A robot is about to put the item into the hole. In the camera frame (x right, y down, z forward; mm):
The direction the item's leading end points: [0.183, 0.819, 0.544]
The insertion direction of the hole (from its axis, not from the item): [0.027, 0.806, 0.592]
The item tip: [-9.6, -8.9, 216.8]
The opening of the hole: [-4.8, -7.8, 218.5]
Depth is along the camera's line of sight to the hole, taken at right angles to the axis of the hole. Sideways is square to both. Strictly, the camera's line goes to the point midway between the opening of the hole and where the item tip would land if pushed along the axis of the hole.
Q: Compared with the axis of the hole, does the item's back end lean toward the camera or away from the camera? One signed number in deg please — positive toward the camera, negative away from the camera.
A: -3

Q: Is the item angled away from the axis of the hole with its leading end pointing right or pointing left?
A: right

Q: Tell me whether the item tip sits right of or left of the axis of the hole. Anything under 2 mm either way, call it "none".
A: left

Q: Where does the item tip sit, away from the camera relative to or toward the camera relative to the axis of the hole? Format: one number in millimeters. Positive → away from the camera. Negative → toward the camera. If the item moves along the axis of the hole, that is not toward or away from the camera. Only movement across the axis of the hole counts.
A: -0.5
